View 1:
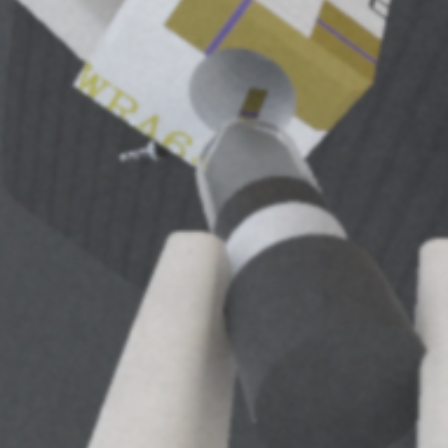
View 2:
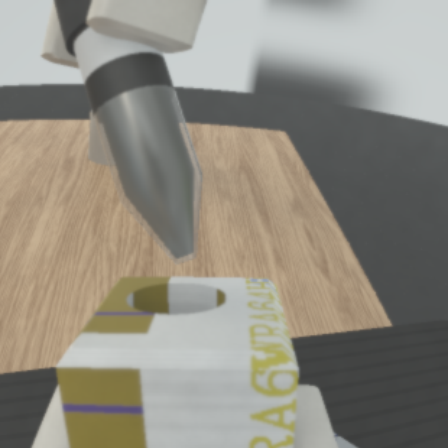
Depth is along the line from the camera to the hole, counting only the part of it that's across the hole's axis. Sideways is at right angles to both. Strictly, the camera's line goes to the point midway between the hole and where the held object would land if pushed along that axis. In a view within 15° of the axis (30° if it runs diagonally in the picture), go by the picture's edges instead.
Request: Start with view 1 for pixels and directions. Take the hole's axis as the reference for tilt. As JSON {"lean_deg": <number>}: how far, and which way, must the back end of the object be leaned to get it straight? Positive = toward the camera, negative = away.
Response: {"lean_deg": -18}
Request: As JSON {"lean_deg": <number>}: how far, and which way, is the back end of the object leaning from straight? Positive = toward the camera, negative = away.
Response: {"lean_deg": 18}
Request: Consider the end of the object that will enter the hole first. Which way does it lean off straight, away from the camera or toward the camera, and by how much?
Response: Away from the camera, 18°
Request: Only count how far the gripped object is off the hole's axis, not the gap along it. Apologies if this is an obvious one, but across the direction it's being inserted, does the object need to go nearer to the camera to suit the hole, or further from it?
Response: nearer
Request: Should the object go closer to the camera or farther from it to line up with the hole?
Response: Closer
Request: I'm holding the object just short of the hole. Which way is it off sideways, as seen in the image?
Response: Right.
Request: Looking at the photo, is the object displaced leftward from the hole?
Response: No
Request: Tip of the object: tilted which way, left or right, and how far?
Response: 18° to the left
